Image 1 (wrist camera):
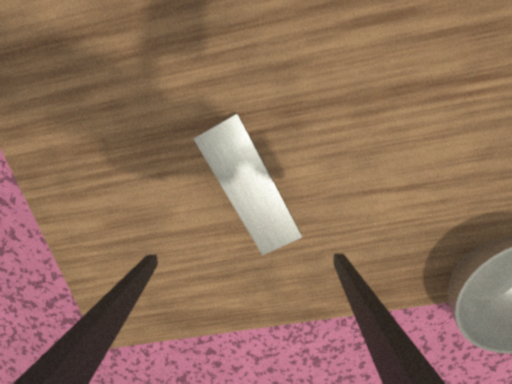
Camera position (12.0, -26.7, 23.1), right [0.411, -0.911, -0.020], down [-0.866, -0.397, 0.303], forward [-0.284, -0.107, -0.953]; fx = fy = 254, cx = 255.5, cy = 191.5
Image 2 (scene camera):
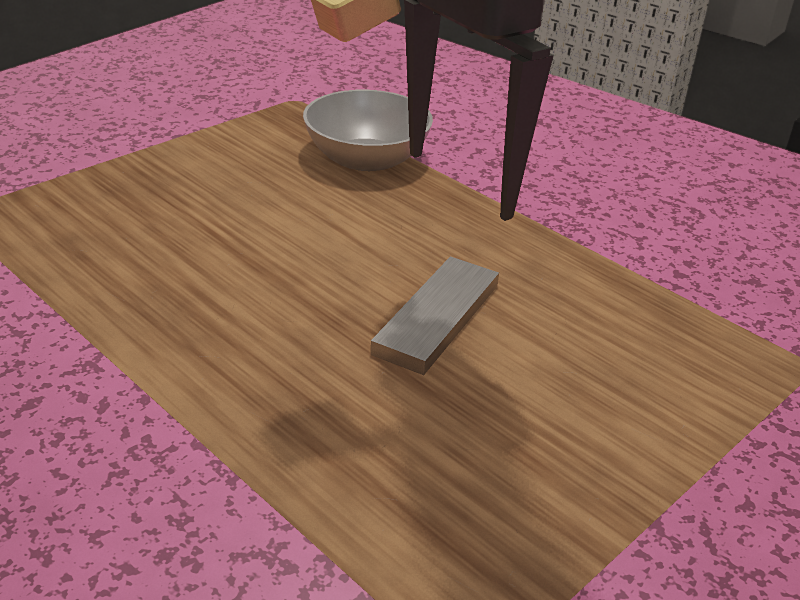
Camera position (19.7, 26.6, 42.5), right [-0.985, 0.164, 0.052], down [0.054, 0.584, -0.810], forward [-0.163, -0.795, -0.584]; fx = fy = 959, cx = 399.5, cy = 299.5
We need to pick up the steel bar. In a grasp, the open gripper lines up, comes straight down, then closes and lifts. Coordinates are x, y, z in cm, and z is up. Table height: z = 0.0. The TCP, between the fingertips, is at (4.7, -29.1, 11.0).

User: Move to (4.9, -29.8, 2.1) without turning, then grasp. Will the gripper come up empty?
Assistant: Yes

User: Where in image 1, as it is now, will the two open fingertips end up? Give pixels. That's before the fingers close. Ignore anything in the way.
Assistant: (204, 204) and (314, 203)

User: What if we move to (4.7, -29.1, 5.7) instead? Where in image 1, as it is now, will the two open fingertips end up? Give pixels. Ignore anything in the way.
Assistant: (184, 220) and (314, 218)

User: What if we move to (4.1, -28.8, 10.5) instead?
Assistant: (150, 261) and (319, 260)
